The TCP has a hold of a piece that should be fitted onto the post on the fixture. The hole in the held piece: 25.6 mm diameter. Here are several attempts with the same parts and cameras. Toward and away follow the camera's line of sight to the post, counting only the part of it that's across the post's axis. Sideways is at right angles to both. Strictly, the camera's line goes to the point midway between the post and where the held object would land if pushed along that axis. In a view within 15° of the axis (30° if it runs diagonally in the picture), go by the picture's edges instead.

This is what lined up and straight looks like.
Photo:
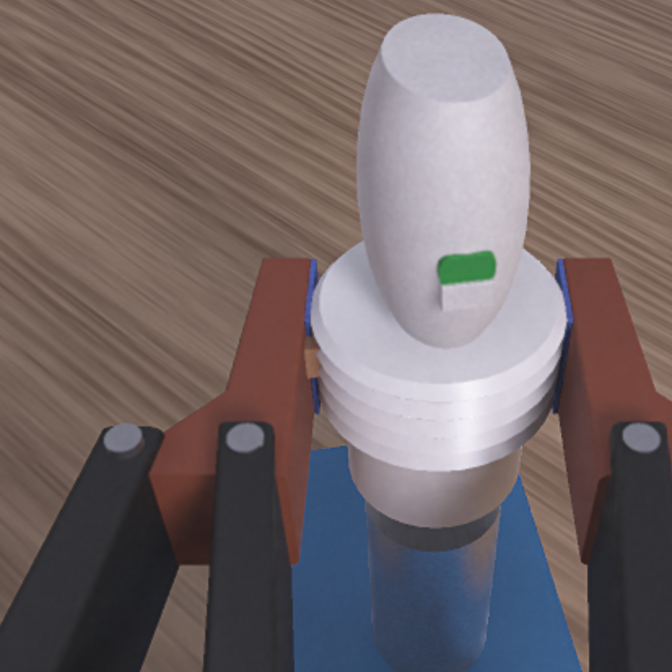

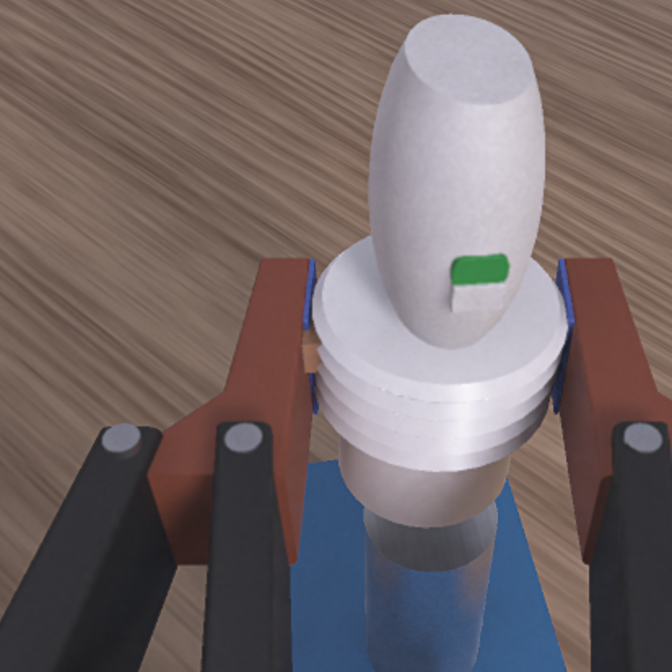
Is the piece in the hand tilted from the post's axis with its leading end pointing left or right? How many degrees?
Left, 2 degrees
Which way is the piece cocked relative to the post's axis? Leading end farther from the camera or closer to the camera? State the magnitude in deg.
0 degrees

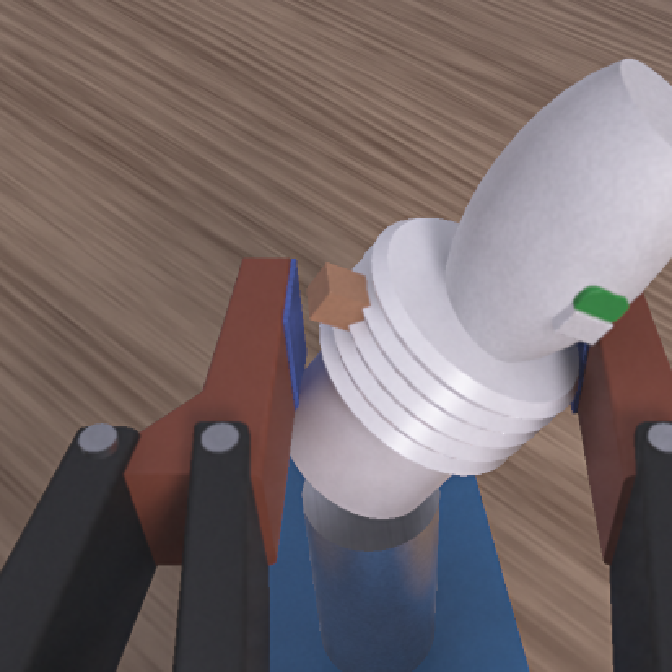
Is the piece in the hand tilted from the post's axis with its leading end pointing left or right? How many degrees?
Left, 33 degrees

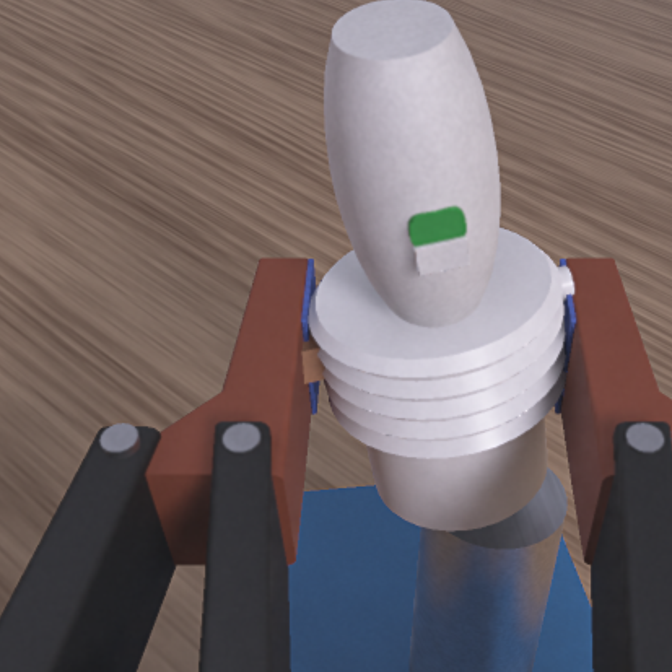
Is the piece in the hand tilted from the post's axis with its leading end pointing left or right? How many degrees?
Right, 11 degrees
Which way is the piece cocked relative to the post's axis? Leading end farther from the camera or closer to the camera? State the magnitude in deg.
Farther, 3 degrees

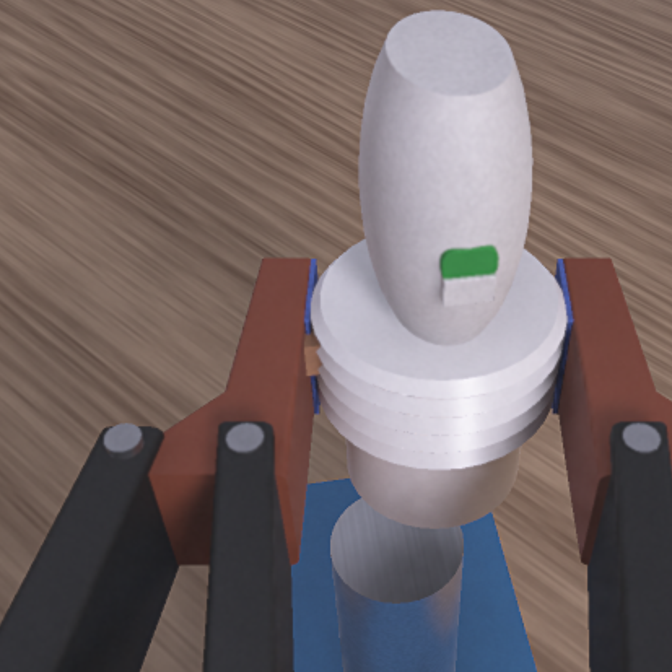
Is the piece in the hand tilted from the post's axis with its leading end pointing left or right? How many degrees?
Left, 1 degree
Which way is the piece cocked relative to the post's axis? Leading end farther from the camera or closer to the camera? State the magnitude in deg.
Closer, 1 degree

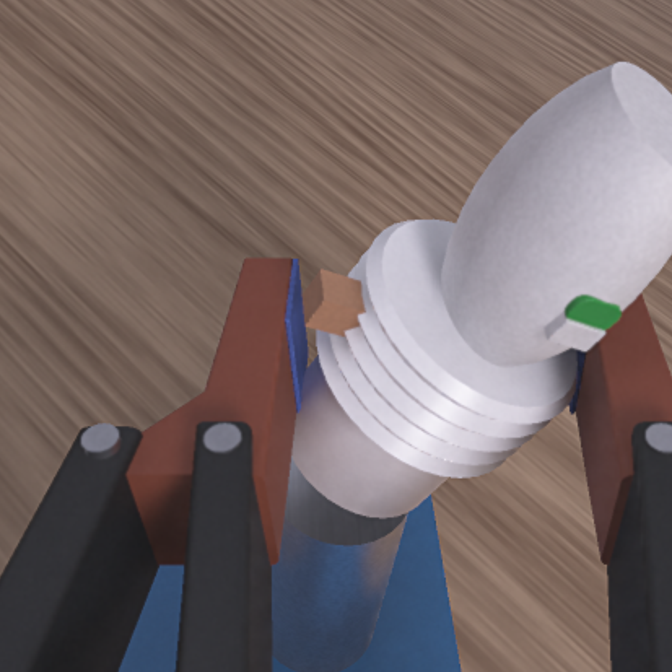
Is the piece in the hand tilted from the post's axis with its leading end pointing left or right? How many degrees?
Left, 22 degrees

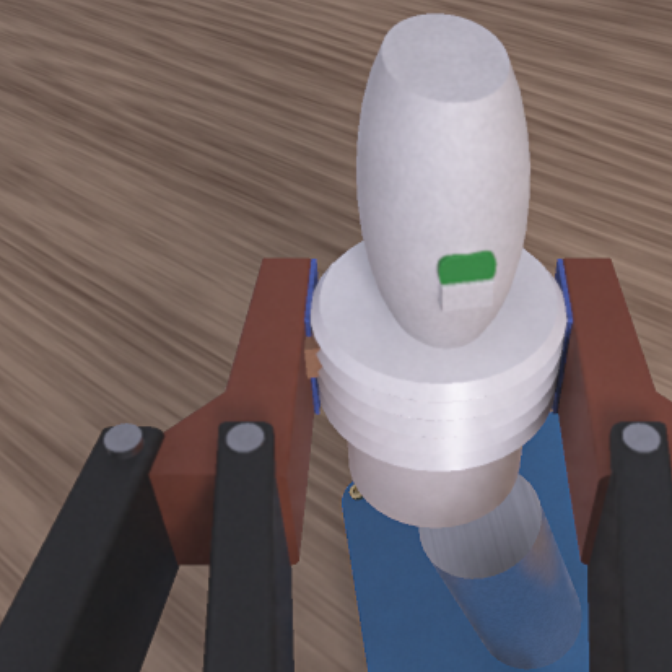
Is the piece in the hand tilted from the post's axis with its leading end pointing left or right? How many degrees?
Left, 18 degrees

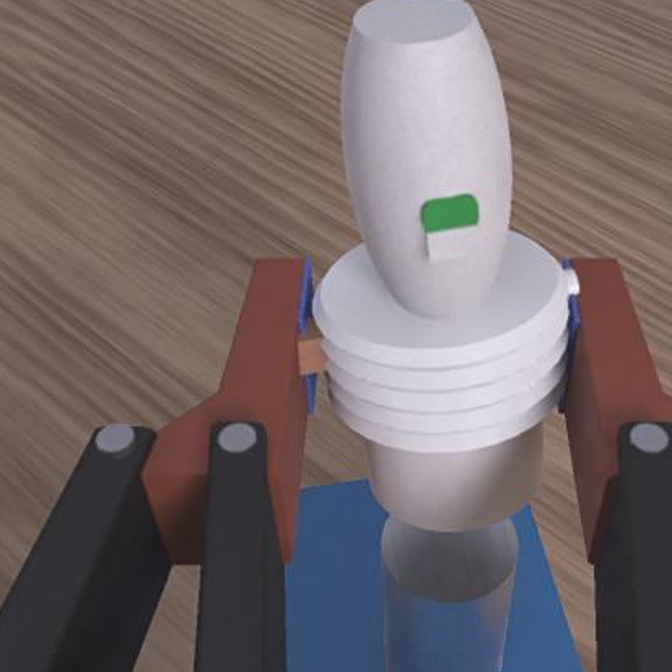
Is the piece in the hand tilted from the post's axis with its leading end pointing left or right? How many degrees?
Right, 6 degrees
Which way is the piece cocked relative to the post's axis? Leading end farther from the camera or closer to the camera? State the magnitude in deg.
Closer, 9 degrees
